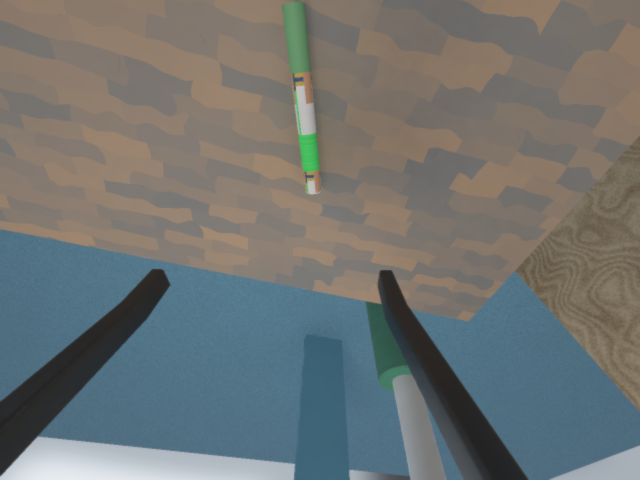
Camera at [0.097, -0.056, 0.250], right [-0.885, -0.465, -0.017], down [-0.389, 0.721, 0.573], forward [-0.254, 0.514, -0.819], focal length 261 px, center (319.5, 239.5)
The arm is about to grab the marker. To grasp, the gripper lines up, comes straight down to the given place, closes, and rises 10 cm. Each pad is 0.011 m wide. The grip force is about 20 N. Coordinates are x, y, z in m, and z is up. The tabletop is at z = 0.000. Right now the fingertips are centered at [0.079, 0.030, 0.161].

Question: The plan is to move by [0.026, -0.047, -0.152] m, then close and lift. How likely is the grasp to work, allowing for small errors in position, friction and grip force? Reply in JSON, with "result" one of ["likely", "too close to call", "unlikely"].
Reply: {"result": "too close to call"}

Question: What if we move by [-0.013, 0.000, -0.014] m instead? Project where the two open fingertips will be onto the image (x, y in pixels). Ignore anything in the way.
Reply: [206, 268] and [394, 268]

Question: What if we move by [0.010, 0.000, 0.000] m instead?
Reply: [145, 270] and [360, 271]

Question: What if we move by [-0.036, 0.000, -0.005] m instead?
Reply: [243, 295] and [434, 296]

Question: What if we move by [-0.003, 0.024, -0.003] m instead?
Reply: [169, 305] and [355, 306]
